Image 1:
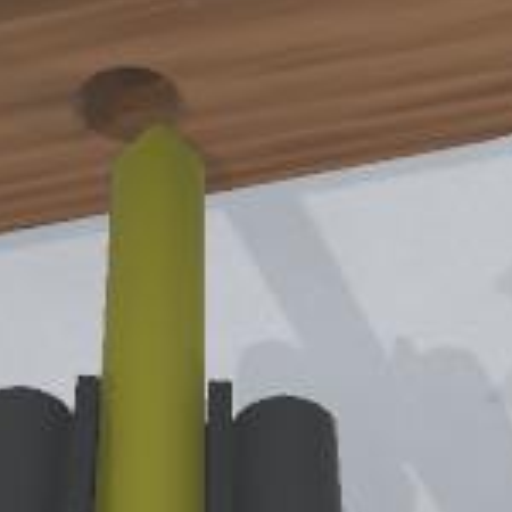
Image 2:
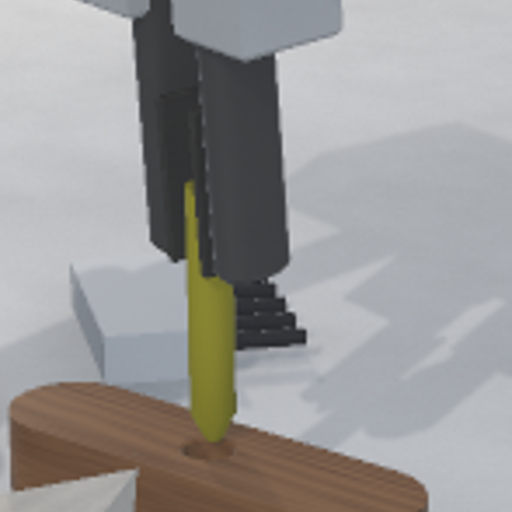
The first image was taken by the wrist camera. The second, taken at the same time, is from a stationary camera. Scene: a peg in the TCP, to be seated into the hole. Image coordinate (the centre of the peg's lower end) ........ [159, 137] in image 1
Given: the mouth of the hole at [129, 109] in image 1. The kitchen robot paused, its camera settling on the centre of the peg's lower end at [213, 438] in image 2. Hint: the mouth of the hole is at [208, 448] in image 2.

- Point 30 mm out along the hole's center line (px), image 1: [112, 411]
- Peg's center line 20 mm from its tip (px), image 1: [154, 327]
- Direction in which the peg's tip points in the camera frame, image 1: [0.00, -0.72, 0.70]
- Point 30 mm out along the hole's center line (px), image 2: [205, 261]
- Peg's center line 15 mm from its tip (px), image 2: [211, 345]
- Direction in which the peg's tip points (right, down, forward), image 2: [0.03, 0.98, 0.19]
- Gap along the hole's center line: 0.2 mm
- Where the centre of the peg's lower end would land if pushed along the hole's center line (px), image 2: [213, 439]
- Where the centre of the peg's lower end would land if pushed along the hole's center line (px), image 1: [159, 136]
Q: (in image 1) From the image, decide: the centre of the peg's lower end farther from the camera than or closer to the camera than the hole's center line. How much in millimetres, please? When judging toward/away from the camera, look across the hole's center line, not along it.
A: 2.7 mm farther
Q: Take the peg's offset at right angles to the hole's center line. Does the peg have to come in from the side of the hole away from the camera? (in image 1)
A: Yes
